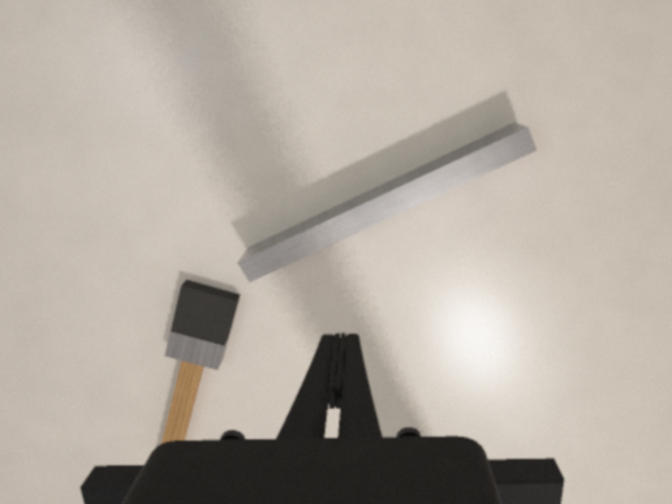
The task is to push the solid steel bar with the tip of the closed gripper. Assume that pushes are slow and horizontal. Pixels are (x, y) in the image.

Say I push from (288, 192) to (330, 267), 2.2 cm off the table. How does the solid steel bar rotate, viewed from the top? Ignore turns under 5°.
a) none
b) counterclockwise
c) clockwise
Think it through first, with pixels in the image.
In the image, it goes mostly down.
The center of mass is at (381, 202).
The push's line passes left of the center of mass.
Pushing down, left of the center of mass, turns it counterclockwise.
Answer: b
